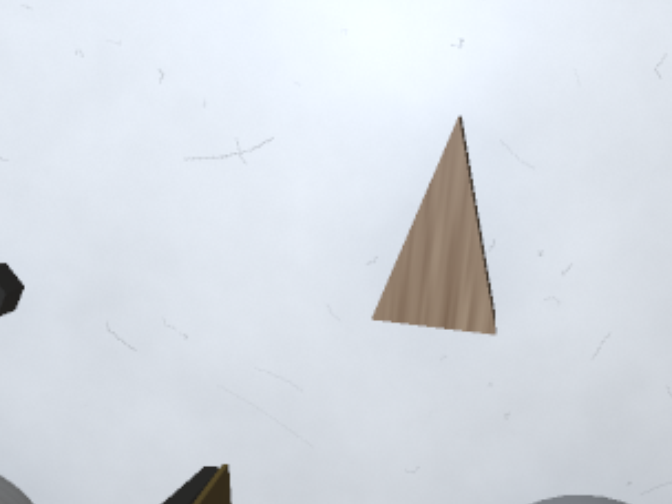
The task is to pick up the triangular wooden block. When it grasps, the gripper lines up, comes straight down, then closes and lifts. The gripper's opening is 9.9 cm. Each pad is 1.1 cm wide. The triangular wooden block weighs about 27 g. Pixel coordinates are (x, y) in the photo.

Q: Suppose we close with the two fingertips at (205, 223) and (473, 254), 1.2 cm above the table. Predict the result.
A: A finger hits the triangular wooden block on the way in.
